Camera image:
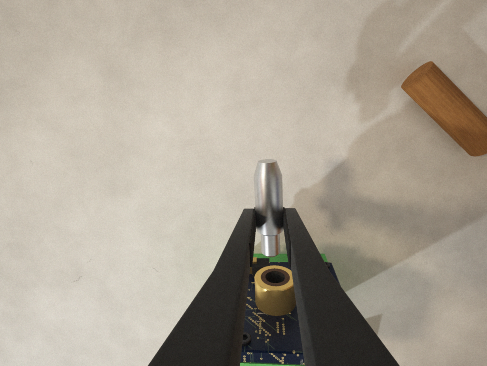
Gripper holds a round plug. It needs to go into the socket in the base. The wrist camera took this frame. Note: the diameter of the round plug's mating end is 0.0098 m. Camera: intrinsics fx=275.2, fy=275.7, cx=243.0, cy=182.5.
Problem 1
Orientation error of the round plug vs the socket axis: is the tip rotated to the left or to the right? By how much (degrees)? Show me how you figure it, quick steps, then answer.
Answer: Tip at [270, 253]
30 mm back along its center line: [268, 199]
If it were straight, that would be at [270, 199]
The difference has a component of 1.2 px to the left
At about 2.06 px/mm, that's 1.2 / 2.06 = 0.6 mm
Its tail end leans asin(0.6 / 30) = 1° that way, so its tip points to the right
Answer: 1 degree right
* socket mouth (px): [275, 276]
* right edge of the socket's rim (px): [285, 277]
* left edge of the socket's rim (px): [265, 276]
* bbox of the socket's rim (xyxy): [265, 271, 285, 283]
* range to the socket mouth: 15.4 cm
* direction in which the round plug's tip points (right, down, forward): [0.06, 0.96, 0.28]
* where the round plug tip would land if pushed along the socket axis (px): [271, 274]
